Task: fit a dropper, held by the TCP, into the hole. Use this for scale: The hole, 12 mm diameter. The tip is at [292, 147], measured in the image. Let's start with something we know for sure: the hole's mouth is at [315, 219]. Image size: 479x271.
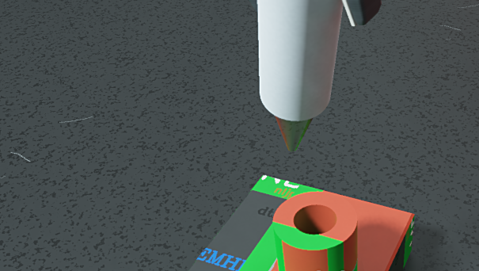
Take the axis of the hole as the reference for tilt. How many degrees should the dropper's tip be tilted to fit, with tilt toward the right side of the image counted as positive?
5.0°
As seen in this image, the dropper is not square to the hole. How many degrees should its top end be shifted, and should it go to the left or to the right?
5.0 degrees, to the left
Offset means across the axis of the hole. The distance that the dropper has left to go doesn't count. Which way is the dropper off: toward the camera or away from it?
Toward the camera, 3.7 mm.
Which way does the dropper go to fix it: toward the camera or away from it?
Away from the camera, 3.7 mm.
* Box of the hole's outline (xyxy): [293, 204, 336, 234]
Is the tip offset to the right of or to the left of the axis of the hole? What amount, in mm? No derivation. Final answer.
Left, 4.4 mm
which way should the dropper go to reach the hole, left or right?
right
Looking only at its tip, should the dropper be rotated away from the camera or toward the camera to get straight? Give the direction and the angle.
Toward the camera, 20.0°
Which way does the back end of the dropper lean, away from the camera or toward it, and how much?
Toward the camera, 20.0 degrees.
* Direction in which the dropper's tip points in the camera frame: [-0.09, 0.49, 0.87]
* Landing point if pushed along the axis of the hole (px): [299, 230]
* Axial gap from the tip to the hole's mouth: 27.6 mm
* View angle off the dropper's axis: 33.5°
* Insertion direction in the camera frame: [0.03, 0.76, 0.65]
